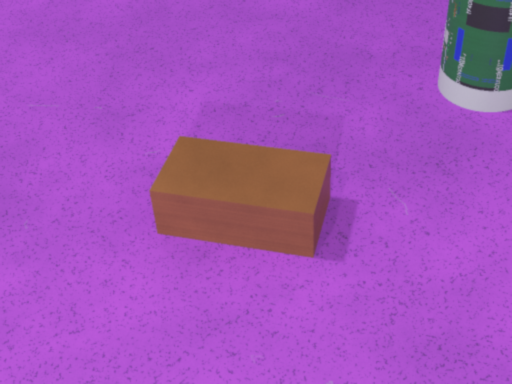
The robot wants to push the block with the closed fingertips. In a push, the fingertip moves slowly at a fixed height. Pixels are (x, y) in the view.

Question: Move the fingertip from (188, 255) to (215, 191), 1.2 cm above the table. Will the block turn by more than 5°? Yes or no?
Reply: Yes
